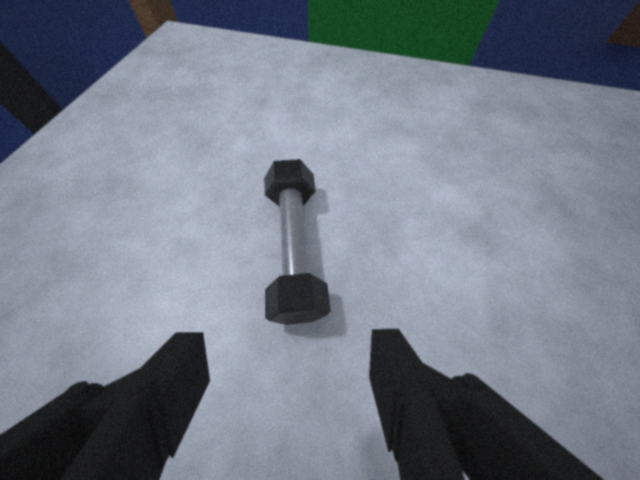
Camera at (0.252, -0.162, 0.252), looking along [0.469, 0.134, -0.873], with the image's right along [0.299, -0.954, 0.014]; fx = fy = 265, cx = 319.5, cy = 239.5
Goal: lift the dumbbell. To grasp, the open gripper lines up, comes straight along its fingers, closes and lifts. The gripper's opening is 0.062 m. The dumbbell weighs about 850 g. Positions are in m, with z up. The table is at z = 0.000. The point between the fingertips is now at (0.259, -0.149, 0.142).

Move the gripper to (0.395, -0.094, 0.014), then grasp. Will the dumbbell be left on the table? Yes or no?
No

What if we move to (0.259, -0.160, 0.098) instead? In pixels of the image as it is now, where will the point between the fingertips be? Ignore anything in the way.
(315, 371)

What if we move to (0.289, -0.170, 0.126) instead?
(354, 309)

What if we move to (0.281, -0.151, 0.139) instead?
(311, 305)
